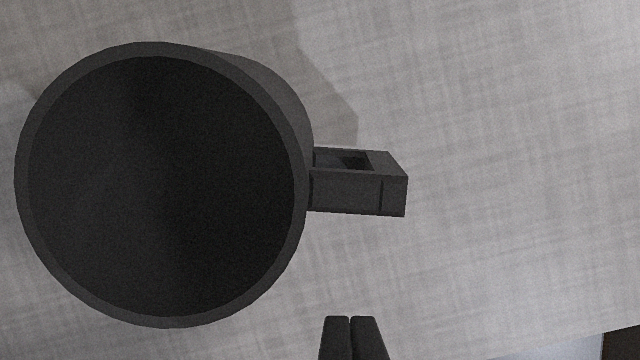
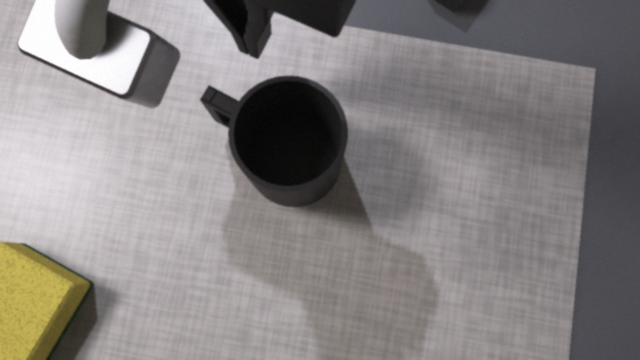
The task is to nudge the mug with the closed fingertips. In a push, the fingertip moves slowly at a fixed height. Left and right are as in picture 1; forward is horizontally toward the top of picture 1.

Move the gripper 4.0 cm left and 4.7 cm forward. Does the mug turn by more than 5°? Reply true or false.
false

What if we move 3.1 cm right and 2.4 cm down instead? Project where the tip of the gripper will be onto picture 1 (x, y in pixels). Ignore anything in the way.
(438, 314)

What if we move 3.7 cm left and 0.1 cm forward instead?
(224, 346)

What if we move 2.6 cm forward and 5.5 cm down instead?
(343, 215)

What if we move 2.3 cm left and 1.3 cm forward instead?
(272, 308)
